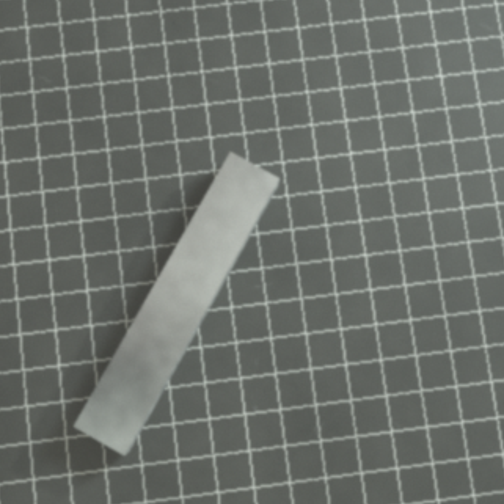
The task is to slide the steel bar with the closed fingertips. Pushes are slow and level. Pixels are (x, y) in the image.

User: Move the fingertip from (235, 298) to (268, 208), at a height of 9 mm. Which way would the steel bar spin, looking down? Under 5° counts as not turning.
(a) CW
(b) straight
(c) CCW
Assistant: b
